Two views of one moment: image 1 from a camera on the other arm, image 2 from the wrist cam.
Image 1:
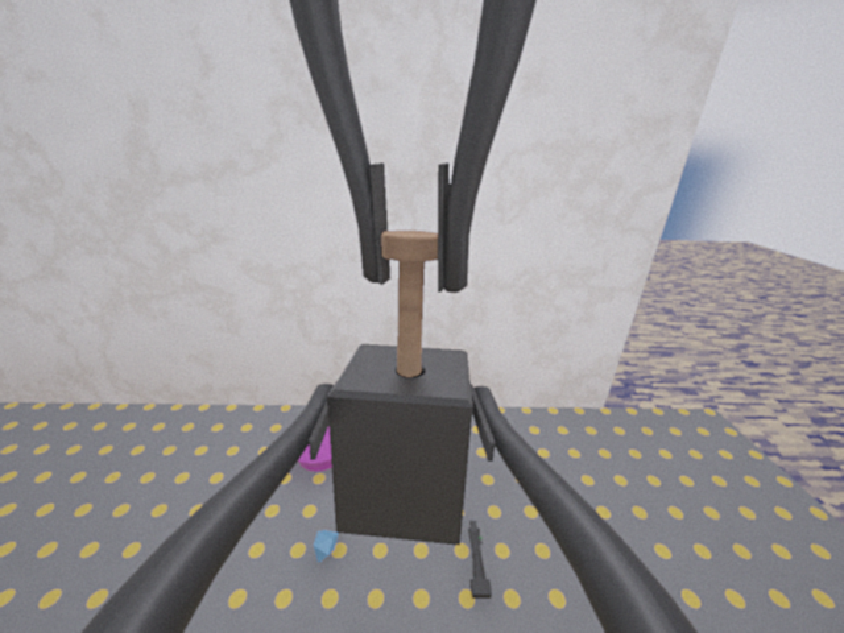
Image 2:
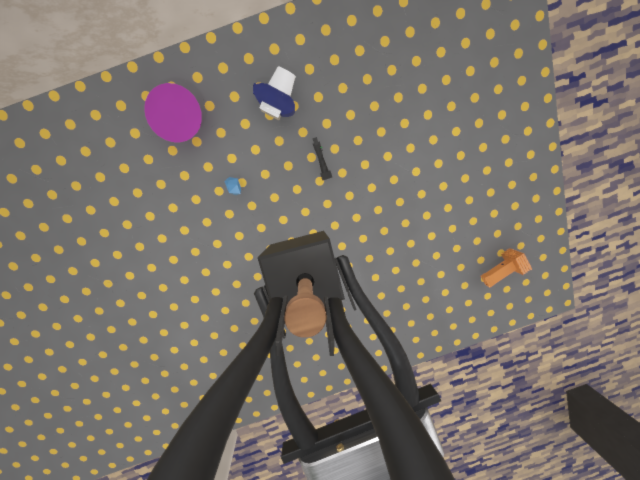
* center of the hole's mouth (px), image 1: (410, 370)
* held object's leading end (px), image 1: (408, 371)
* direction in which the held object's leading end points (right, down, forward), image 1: [-0.04, 0.94, 0.35]
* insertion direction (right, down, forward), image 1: [-0.03, 0.94, 0.33]
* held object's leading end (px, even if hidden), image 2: (305, 284)
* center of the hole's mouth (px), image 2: (305, 282)
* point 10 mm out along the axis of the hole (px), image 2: (304, 286)
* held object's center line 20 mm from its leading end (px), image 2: (305, 295)
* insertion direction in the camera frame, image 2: [-0.05, -0.12, 0.99]
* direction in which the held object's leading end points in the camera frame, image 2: [-0.06, -0.14, 0.99]
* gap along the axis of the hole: 0.2 mm
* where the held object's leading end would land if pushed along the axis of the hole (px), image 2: (305, 284)
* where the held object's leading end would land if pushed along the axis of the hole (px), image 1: (408, 372)

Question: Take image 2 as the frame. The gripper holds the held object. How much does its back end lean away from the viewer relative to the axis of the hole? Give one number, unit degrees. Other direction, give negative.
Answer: 1.1

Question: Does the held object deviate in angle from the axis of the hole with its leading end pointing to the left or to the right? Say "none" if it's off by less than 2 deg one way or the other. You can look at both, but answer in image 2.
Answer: none

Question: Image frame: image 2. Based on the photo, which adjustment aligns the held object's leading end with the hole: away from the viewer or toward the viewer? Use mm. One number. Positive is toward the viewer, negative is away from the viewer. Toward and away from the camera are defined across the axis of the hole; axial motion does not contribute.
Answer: 1.7

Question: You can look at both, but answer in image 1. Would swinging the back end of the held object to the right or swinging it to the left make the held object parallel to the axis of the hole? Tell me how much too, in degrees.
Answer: left, 0.2 deg
